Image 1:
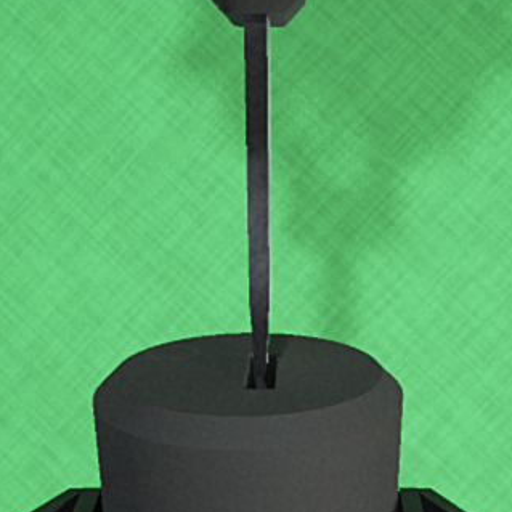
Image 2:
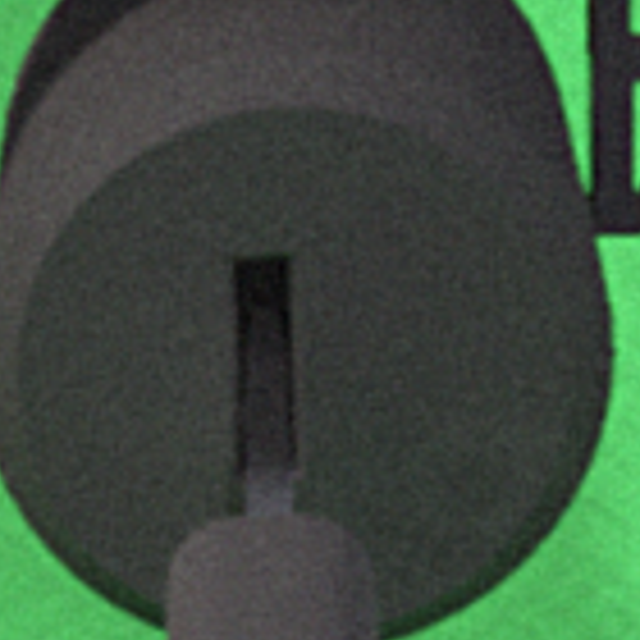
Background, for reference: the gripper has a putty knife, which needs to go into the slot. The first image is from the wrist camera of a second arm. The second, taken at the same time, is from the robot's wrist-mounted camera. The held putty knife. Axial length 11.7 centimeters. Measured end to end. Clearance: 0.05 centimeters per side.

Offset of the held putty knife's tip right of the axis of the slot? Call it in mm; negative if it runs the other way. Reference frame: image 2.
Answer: 0.1
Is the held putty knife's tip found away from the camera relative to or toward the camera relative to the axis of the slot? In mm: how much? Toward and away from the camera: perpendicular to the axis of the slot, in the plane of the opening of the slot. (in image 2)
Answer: away, 1.6 mm
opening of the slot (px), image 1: [262, 369]
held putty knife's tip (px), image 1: [262, 361]
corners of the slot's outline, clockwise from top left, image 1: [251, 354], [277, 354], [275, 387], [245, 387]
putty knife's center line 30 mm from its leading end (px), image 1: [258, 73]
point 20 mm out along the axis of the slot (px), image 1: [259, 183]
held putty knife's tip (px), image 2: [268, 399]
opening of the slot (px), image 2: [265, 368]
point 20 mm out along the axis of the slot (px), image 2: [269, 512]
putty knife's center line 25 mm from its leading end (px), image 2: [272, 586]
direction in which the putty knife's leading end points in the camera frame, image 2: [0.00, -0.49, 0.87]
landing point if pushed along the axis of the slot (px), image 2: [268, 396]
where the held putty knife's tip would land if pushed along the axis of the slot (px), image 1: [262, 365]
